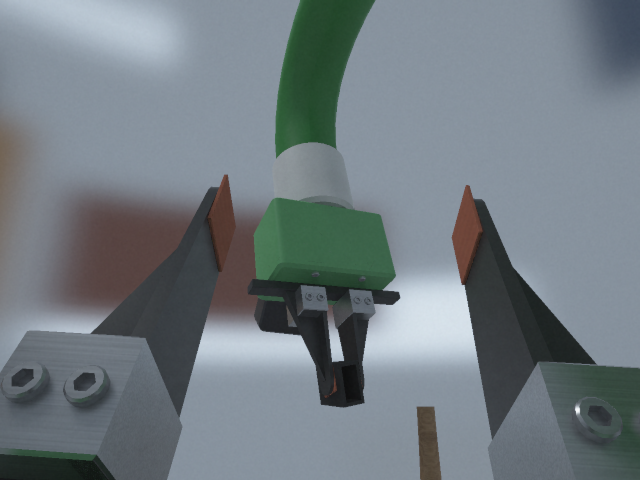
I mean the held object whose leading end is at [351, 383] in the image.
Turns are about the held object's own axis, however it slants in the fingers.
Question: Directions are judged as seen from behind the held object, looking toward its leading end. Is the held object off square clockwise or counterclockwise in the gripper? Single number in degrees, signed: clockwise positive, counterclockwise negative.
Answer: 9
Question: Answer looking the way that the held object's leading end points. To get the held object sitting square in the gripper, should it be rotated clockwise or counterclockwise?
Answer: Counterclockwise
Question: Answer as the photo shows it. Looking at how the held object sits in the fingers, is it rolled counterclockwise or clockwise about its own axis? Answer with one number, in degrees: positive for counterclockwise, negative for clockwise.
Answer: 9
